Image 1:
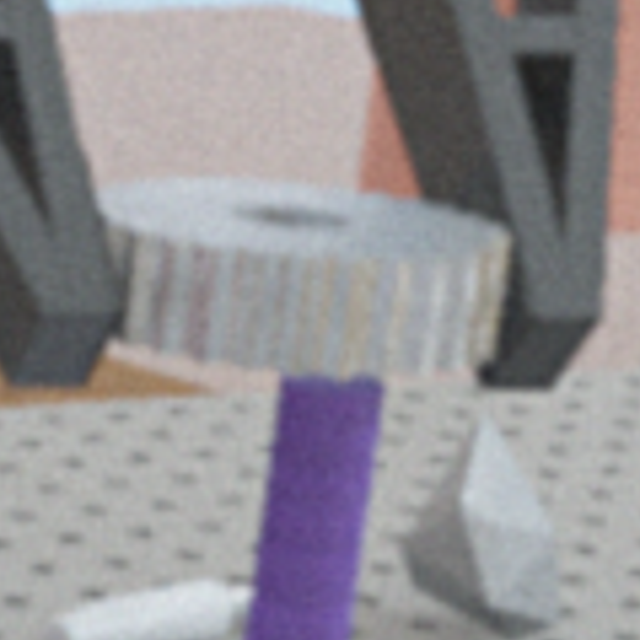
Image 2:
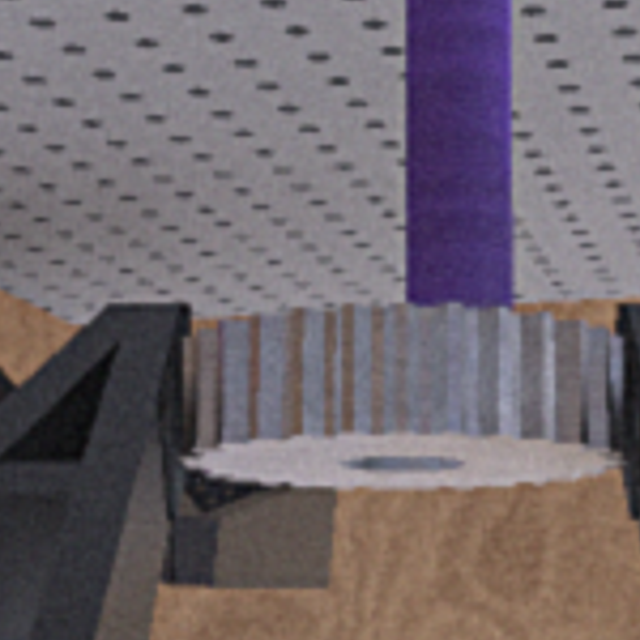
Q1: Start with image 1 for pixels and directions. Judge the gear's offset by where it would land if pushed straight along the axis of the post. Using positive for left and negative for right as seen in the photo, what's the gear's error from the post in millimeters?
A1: +4.5 mm
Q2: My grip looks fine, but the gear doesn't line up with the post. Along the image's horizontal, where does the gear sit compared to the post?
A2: To the left of it.
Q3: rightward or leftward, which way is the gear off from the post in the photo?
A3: leftward
